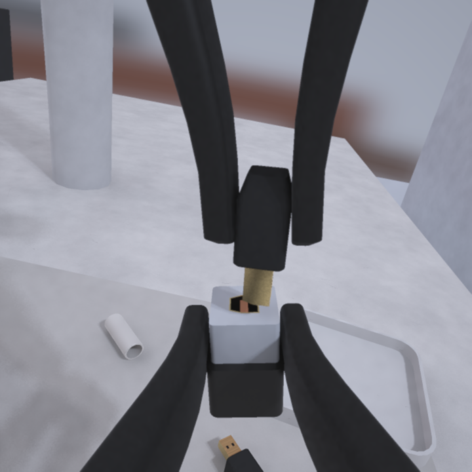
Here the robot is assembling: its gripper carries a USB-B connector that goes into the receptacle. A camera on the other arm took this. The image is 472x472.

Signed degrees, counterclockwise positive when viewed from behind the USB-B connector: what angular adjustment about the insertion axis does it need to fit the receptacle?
+9
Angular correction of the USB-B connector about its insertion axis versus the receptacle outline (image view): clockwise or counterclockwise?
counterclockwise
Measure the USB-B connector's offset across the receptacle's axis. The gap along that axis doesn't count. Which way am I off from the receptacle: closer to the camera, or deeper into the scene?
Closer to the camera.
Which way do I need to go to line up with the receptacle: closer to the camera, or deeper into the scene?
Deeper into the scene.
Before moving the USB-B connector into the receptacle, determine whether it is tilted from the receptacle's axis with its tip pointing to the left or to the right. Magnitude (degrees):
5 degrees left
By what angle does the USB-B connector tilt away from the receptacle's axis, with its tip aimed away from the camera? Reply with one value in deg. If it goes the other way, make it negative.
-1
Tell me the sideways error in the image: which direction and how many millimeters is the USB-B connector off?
Right, 3.6 mm
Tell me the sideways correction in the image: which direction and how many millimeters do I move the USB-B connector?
Left, 3.6 mm
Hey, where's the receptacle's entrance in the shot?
(244, 303)
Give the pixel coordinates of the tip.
(256, 297)
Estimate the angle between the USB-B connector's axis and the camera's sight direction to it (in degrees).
58
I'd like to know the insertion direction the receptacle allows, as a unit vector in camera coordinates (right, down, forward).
[0.03, 0.91, 0.41]
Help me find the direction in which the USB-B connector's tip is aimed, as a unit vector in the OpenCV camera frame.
[-0.06, 0.92, 0.40]
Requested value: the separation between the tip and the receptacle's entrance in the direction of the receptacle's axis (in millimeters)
5.0
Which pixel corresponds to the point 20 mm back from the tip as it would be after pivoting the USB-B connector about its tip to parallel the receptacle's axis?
(256, 230)
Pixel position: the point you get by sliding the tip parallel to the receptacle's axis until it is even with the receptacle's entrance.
(257, 312)
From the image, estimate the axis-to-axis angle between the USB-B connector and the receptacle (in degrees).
5
